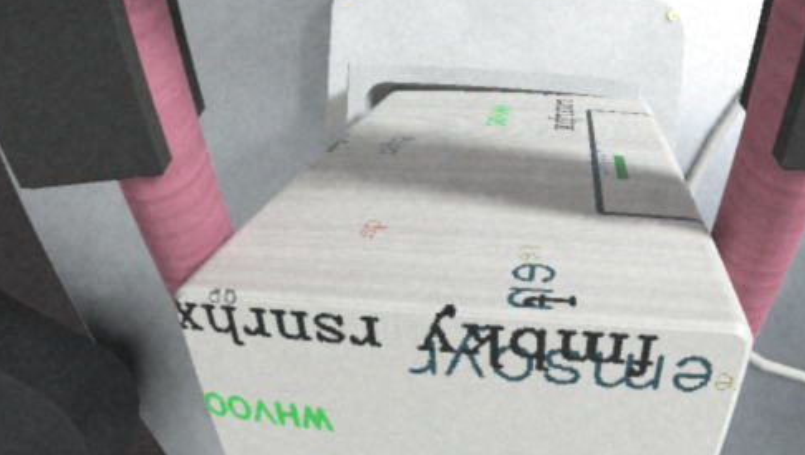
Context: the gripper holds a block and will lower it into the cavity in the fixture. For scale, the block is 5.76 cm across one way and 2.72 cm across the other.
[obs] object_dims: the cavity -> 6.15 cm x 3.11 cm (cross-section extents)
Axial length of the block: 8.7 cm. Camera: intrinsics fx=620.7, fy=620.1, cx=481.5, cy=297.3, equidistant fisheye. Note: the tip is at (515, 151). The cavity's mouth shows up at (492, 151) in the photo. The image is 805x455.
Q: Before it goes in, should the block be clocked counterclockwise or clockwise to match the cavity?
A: clockwise

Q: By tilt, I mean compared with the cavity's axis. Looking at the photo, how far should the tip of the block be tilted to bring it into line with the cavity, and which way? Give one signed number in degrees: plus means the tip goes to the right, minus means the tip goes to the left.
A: -11°

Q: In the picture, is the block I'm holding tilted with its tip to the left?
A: No

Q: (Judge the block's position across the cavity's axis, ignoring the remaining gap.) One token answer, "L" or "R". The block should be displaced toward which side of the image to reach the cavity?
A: L

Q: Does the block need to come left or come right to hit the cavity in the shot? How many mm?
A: Left, 4.4 mm

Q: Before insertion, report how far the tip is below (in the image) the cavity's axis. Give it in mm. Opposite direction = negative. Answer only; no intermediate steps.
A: -1.1

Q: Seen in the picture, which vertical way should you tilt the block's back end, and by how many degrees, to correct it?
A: Up, 13°

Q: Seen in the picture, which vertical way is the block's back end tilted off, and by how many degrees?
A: Down, 13°
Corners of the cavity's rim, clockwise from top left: (365, 81), (623, 98), (611, 222), (362, 210)
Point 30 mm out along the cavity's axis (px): (504, 165)
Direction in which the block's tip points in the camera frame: [0.13, -0.52, 0.85]

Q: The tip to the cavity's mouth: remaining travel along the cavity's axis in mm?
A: Hard to tell from nearly end-on: roughly 0 to 13 mm. A look from the side would settle it.
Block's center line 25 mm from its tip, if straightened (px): (530, 162)
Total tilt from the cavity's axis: 17°
